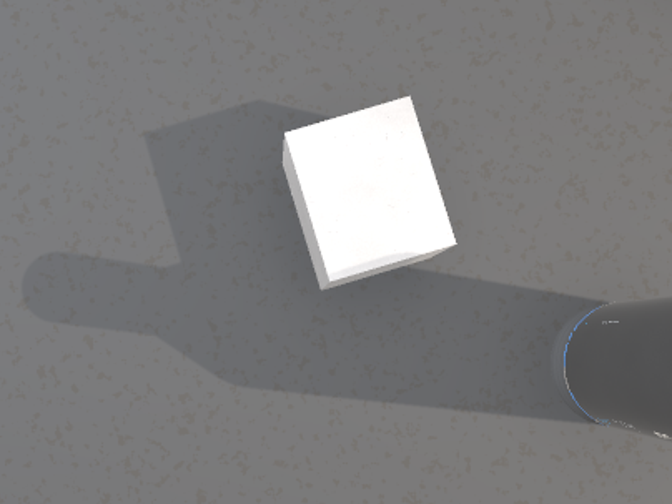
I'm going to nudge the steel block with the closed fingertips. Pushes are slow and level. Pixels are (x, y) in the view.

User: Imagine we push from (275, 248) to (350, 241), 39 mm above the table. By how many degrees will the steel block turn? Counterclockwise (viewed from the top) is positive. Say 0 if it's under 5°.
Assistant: 23
